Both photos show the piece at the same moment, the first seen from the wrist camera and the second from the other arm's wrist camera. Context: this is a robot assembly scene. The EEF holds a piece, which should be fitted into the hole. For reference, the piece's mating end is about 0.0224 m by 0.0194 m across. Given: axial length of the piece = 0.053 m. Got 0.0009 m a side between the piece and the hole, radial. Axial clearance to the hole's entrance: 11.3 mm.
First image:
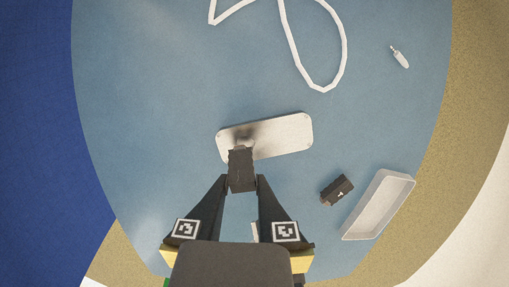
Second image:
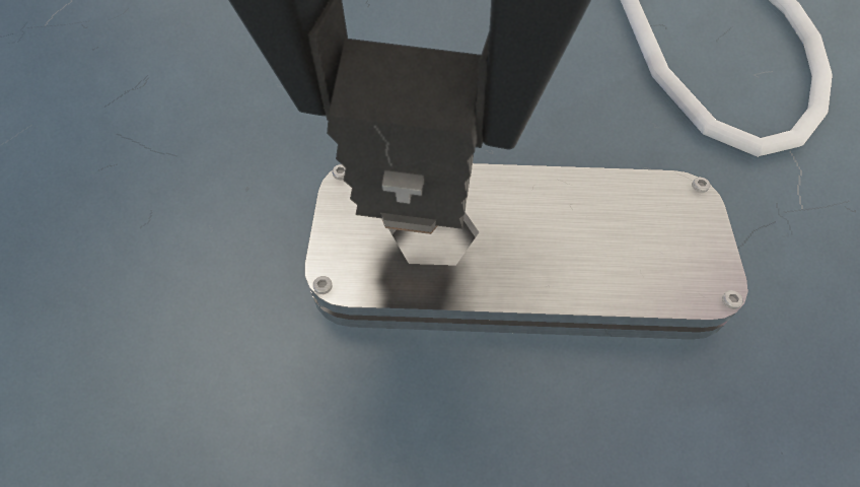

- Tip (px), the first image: [240, 149]
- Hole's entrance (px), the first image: [245, 144]
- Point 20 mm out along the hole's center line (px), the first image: [245, 152]
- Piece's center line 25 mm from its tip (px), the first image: [241, 165]
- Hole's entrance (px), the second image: [433, 230]
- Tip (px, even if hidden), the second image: [414, 201]
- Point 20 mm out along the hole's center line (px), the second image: [434, 184]
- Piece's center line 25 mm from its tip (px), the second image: [411, 158]
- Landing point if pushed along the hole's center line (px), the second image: [415, 226]
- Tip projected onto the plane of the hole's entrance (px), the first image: [240, 144]
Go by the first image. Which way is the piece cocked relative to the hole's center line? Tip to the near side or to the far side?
Near side
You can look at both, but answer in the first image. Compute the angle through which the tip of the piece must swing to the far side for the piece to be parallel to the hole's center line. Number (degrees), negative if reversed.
15
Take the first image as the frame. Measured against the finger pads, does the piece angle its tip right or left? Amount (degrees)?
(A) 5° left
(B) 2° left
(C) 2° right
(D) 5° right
A
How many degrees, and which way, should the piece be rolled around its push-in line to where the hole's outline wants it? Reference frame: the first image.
6° counterclockwise.
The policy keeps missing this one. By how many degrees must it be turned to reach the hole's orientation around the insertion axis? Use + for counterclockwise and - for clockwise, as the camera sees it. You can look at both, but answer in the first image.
6°
